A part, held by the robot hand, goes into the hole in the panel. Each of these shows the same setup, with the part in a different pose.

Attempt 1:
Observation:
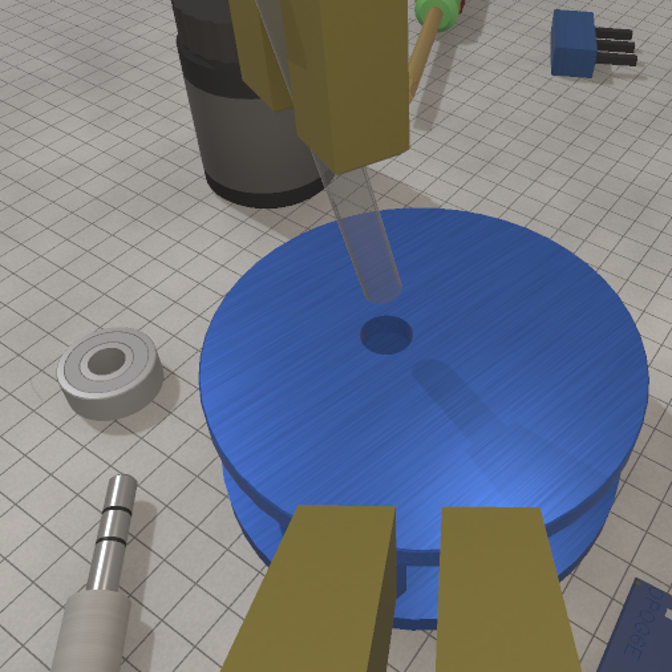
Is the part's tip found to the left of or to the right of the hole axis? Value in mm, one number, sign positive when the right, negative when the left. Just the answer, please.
-0.6
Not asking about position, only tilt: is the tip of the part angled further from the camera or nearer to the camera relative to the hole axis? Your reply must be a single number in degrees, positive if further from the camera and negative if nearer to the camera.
6.9
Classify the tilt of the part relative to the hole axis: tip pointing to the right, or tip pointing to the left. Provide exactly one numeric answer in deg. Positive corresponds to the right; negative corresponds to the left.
11.0
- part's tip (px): (382, 288)
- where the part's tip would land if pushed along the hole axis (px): (384, 342)
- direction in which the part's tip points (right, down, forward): [0.15, 0.59, 0.79]

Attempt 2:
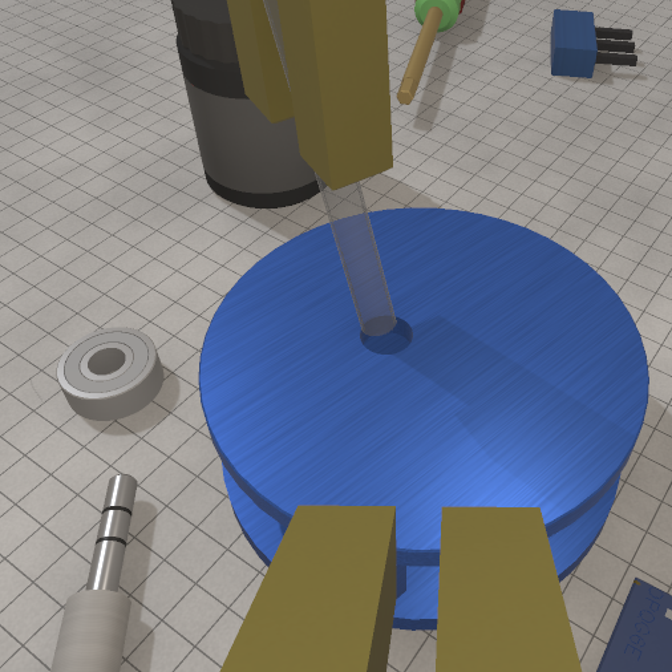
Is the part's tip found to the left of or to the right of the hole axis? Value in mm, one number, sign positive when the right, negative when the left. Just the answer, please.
-1.7
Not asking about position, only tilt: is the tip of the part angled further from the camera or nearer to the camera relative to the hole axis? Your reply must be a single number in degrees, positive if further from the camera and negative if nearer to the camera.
-9.1
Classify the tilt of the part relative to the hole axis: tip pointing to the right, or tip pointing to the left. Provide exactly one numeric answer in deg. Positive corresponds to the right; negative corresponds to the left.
11.2
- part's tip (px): (378, 324)
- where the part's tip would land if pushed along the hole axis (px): (379, 328)
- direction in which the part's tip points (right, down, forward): [0.17, 0.78, 0.60]

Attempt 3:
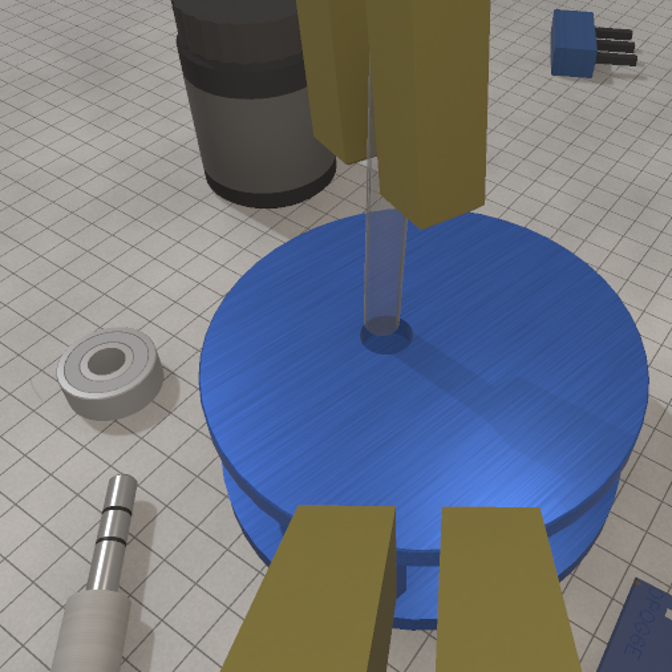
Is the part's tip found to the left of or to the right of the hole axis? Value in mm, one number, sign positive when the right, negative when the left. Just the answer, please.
-1.1
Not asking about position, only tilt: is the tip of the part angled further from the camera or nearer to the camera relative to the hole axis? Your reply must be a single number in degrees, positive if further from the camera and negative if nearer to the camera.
6.0
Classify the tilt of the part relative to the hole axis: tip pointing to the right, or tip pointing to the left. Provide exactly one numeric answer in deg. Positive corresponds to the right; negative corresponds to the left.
-2.7
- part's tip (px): (381, 321)
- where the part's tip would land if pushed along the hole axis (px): (381, 329)
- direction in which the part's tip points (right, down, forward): [-0.09, 0.62, 0.78]
